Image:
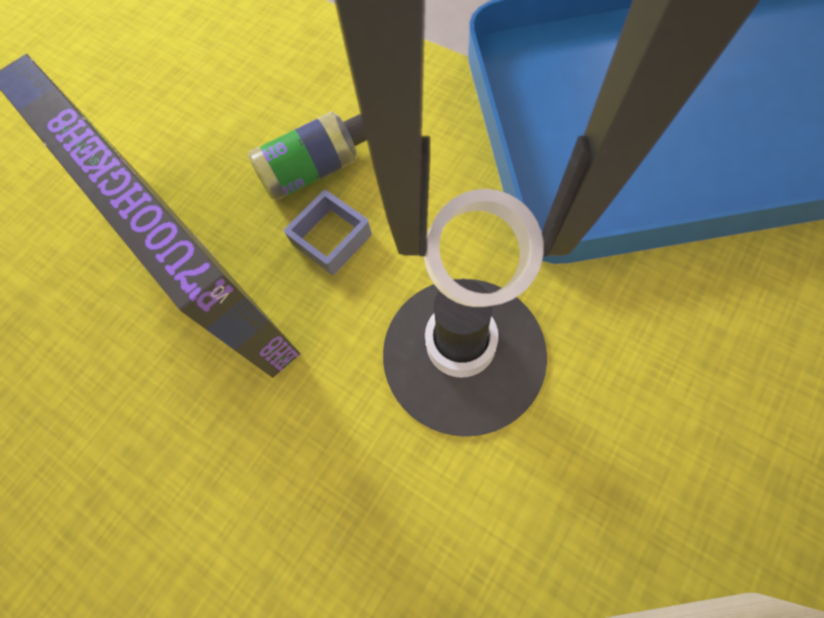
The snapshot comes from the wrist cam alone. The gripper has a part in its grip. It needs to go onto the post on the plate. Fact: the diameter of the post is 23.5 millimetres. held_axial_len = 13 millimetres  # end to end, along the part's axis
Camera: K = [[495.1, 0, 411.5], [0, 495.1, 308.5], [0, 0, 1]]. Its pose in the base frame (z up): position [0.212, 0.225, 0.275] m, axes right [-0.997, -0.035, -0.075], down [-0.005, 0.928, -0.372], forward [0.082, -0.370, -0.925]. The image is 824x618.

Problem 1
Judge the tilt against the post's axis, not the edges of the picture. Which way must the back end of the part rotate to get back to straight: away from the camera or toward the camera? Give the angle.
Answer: Away from the camera, 20°
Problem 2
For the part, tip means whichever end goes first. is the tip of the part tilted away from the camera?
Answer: yes
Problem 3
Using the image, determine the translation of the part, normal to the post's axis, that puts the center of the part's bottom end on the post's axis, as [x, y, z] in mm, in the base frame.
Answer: [3.7, 0.0, 0.0]
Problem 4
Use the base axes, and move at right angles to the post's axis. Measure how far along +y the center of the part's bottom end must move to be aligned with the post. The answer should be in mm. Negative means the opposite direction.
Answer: 0.0
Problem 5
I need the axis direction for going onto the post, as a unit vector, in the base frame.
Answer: [0.00, 0.00, -1.00]
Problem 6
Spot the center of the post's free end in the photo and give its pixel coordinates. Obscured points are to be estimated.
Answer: (463, 306)
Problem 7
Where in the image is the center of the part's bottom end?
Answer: (477, 253)
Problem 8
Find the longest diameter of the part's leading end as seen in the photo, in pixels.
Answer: 107
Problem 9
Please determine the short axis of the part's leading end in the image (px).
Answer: 105
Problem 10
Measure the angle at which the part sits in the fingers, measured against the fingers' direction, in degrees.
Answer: 27
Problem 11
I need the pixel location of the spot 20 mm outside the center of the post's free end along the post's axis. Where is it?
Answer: (464, 285)
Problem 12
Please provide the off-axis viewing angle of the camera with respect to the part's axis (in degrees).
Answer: 13
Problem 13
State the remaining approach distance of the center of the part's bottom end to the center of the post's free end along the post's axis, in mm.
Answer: 44.4 mm
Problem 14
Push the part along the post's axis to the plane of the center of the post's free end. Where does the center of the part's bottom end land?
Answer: (472, 306)
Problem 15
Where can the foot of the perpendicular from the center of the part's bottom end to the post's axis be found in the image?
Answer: (465, 253)
